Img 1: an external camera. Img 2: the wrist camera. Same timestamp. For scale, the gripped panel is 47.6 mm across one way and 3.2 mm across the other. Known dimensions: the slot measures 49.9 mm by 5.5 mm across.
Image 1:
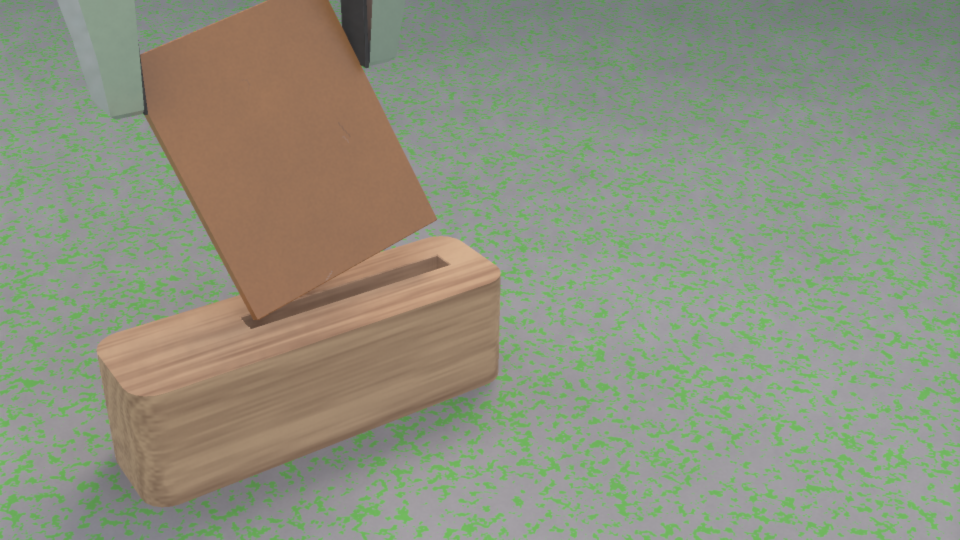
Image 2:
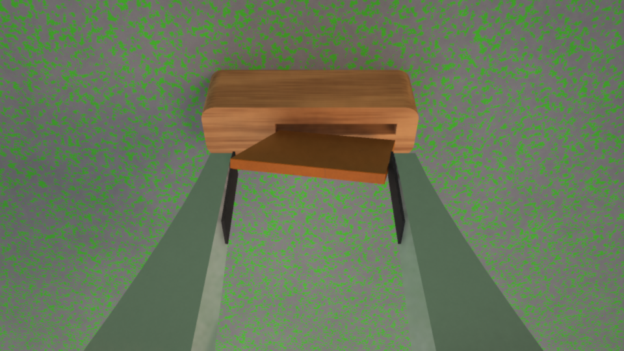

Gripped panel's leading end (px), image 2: (336, 138)
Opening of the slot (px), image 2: (335, 129)
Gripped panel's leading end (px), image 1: (348, 268)
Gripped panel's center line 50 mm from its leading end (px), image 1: (241, 60)
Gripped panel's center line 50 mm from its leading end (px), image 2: (311, 164)
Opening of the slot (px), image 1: (349, 289)
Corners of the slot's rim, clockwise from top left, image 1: (240, 316), (437, 254), (450, 264), (251, 328)
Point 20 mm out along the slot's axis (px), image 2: (337, 162)
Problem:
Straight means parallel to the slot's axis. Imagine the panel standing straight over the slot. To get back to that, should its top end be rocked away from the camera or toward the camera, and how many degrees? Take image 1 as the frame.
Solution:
Toward the camera, 22 degrees.
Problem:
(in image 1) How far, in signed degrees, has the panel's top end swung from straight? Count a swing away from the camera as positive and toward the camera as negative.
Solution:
+22°
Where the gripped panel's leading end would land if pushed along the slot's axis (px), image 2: (335, 130)
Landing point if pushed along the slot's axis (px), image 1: (349, 290)
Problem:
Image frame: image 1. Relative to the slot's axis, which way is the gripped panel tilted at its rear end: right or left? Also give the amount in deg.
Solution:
Left, 24°
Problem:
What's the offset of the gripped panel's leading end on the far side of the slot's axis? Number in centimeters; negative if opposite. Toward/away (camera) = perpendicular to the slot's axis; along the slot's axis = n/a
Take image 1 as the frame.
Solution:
0.0
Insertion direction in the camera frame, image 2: [0.00, -0.70, 0.72]
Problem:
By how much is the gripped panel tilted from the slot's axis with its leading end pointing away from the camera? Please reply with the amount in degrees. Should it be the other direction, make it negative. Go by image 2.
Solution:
31
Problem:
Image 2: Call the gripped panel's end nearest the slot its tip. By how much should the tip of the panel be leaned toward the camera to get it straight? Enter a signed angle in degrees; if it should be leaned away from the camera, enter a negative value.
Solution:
31°
